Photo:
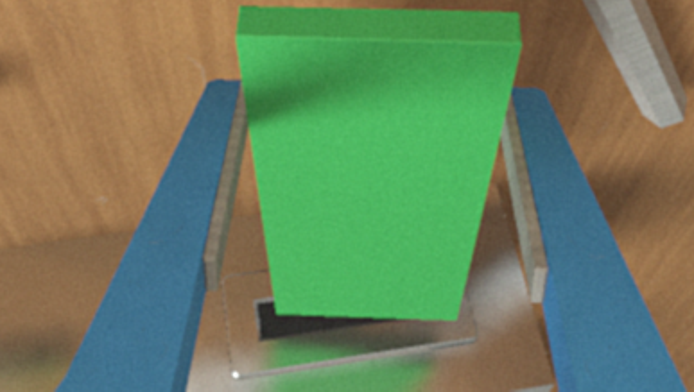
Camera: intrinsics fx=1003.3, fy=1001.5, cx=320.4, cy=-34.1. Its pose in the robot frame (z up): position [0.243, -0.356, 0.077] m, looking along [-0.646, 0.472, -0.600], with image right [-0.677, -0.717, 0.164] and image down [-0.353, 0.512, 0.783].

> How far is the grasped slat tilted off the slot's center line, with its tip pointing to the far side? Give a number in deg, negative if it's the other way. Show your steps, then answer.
If it were straight, the grasped slat would be seen about 20° from end-on
It's seen about 21° from end-on
Its rear end leans 21 - 20 = 1° to the far side, so its tip points to the near side
So: -1
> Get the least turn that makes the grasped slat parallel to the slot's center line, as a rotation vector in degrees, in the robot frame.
[-1, -1, -4]
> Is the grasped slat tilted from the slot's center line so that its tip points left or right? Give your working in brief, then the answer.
Tip at [366, 304]
50 mm back along its center line: [372, 157]
If it were straight, that would be at [399, 165]
The difference has a component of 28.6 px left
At about 8.06 px/mm, that's 28.6 / 8.06 = 3.5 mm
Its rear end leans asin(3.5 / 50) = 4° that way, so its tip points right
So: Right
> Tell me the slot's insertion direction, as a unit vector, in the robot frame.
[-0.69, 0.72, 0.00]
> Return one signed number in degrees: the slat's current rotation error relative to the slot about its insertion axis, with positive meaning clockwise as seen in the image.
12
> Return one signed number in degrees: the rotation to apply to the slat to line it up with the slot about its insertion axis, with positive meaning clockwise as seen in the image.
-12
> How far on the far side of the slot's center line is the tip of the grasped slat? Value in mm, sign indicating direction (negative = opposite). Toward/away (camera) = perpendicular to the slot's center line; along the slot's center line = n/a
-2.3
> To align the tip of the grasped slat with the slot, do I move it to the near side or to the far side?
Far side
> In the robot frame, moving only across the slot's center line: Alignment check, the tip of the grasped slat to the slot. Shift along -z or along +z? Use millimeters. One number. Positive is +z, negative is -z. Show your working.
Move right ≈ -2.8 mm, along [-0.66, -0.64, 0.39]
Move to the far side ≈ 2.3 mm, along [-0.28, -0.27, -0.92]
z: -2.8 × 0.39 + 2.3 × -0.92 = -3.2 mm
So: -3.2
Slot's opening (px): [348, 306]
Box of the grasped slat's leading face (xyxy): [276, 289, 456, 320]
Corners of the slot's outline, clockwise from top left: [256, 302], [432, 276], [440, 311], [261, 338]
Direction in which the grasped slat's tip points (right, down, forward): [0.02, 0.63, 0.77]
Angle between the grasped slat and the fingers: 66 degrees
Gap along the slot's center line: 9.4 mm
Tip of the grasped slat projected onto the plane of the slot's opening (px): [361, 323]
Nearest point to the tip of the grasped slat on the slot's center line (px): [352, 287]
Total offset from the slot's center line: 3.6 mm
